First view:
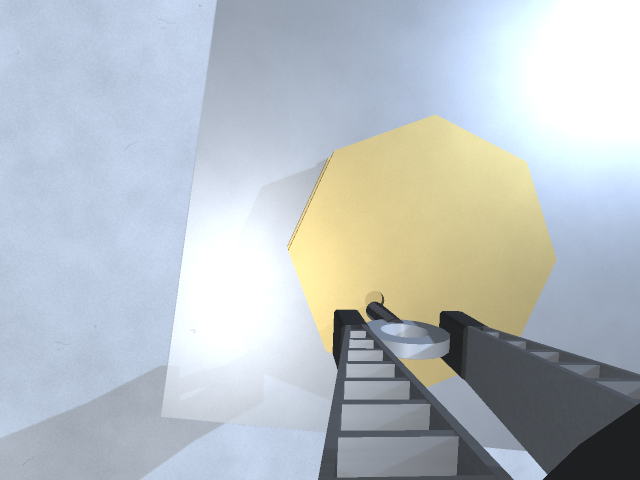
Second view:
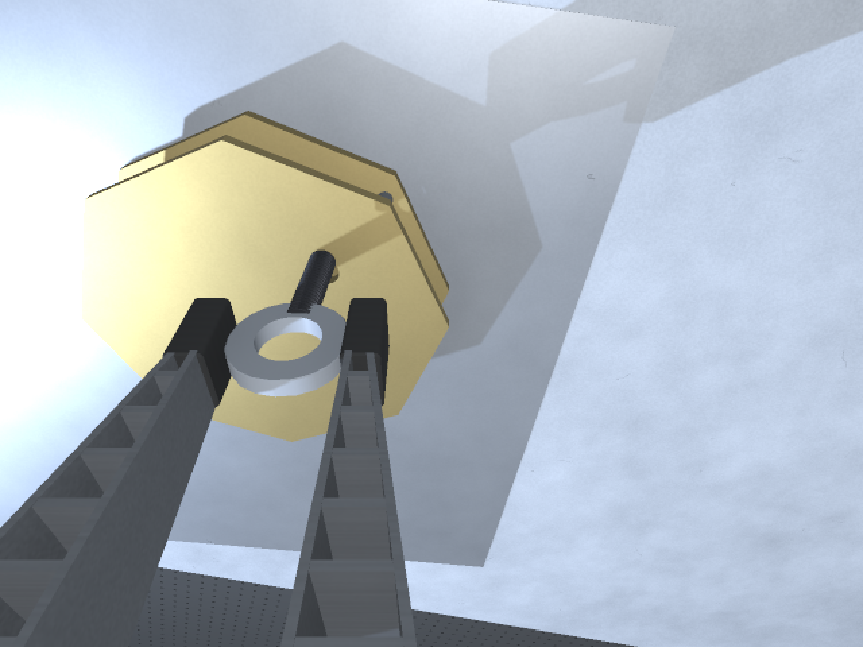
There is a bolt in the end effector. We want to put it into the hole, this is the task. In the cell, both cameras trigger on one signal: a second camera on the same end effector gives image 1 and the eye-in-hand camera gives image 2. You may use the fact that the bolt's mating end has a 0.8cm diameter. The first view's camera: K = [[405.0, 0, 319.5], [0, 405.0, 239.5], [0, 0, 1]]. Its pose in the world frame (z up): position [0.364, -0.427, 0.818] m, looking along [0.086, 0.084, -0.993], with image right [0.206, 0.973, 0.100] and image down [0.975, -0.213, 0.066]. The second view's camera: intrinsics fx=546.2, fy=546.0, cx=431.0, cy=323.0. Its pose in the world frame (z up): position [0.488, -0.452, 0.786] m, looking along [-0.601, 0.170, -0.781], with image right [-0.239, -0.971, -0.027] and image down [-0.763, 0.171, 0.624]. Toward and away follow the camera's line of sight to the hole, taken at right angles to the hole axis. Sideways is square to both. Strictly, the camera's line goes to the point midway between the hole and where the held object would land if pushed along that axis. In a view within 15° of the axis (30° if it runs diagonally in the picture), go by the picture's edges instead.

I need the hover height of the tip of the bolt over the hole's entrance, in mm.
0.3 mm
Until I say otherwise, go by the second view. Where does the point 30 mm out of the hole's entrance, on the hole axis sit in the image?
(304, 336)
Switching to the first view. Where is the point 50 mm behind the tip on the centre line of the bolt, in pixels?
(417, 349)
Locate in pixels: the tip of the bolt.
(374, 310)
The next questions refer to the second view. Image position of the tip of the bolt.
(323, 260)
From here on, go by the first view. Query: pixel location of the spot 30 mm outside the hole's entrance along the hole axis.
(394, 318)
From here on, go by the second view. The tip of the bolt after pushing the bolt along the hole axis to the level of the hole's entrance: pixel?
(323, 260)
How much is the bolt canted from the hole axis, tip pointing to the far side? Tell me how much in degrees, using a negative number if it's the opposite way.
-1
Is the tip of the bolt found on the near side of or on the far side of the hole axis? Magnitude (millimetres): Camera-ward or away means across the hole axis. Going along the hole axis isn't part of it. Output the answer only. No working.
near side, 3.9 mm
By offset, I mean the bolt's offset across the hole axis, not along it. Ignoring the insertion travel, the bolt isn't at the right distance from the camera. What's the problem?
It's too close to the camera.
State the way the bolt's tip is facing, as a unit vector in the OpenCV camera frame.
[0.05, -0.62, 0.78]
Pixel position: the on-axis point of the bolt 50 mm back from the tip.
(276, 379)
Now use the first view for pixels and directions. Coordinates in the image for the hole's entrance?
(374, 300)
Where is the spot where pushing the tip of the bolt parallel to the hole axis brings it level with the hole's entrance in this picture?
(374, 310)
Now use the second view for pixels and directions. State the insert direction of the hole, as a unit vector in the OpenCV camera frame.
[0.03, -0.62, 0.78]
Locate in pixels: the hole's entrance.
(325, 272)
